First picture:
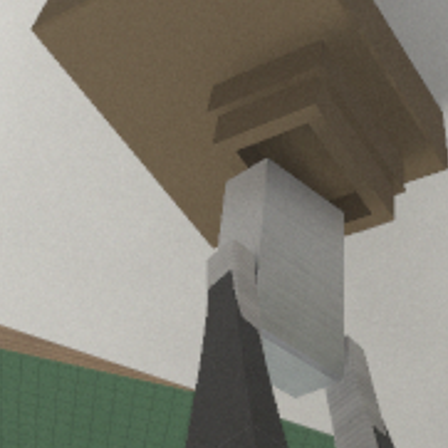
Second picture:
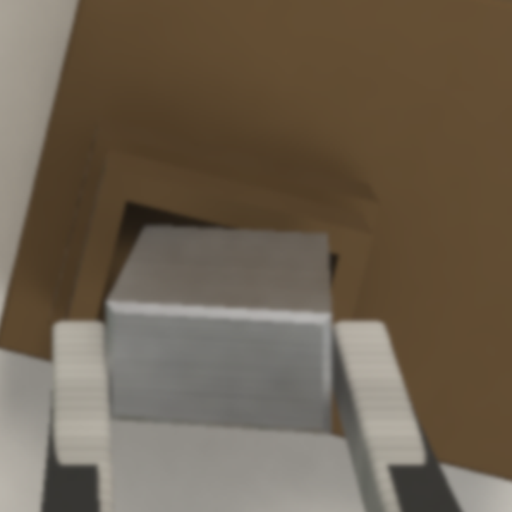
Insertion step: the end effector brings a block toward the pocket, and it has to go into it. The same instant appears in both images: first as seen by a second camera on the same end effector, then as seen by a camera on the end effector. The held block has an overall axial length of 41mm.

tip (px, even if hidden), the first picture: (285, 194)
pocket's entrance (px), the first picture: (304, 183)
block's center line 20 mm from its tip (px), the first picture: (280, 271)
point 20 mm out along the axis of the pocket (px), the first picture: (299, 250)
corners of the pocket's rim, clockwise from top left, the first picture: (235, 151), (307, 122), (372, 214), (301, 237)
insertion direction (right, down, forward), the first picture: [0.16, -0.54, 0.82]
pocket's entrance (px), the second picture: (216, 291)
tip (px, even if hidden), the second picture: (235, 276)
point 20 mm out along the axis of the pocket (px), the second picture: (223, 346)
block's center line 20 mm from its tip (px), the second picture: (227, 317)
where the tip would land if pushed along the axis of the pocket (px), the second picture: (234, 268)
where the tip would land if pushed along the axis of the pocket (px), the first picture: (286, 183)
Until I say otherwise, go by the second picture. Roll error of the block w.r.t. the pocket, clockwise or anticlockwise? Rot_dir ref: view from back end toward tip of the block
anticlockwise
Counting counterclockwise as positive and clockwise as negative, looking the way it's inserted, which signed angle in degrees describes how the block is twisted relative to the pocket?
14°
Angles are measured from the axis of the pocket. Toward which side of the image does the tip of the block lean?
Right
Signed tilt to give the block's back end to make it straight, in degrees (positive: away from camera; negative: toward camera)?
+5°
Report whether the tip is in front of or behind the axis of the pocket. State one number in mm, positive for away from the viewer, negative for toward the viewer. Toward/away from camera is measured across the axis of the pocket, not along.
-2.9
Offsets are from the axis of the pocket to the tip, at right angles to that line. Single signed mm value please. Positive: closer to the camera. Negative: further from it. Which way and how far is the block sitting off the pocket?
2.9
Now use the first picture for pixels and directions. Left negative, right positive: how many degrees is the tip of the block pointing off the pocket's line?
-2°
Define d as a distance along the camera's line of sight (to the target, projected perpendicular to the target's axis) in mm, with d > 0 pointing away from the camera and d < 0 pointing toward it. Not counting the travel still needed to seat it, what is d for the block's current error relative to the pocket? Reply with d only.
0.8
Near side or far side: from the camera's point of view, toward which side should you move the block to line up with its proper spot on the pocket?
Near side
